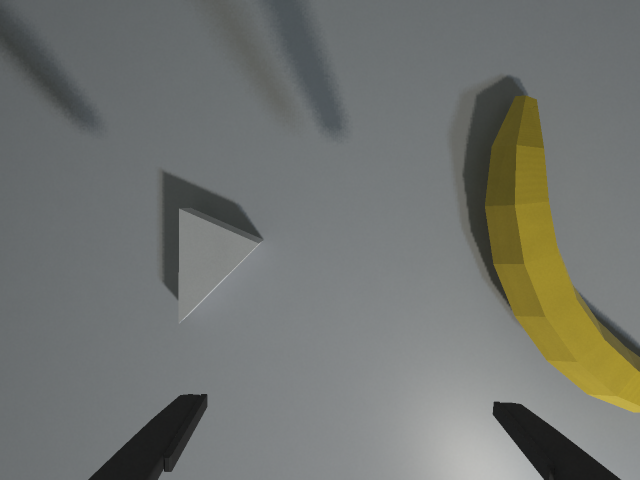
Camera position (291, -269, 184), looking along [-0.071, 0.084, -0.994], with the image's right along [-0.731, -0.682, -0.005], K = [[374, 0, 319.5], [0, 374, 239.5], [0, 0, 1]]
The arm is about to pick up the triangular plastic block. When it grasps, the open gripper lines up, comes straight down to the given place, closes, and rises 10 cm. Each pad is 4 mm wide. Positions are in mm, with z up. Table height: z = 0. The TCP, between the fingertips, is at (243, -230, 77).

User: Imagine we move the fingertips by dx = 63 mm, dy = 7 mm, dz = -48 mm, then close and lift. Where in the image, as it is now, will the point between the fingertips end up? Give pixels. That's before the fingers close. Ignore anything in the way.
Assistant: (221, 254)

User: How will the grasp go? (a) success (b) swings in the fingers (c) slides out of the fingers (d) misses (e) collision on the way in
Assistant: d

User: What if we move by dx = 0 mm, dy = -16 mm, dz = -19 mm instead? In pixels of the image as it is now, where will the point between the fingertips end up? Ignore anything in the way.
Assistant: (377, 342)

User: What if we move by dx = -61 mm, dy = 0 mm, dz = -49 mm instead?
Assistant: (442, 431)

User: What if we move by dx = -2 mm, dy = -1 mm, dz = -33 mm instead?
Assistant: (349, 359)

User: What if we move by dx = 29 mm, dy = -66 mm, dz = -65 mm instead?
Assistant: (394, 184)

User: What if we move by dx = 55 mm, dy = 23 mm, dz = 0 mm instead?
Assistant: (161, 337)

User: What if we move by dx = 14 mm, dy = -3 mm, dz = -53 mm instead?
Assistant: (322, 312)

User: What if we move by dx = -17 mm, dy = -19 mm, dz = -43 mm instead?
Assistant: (403, 342)
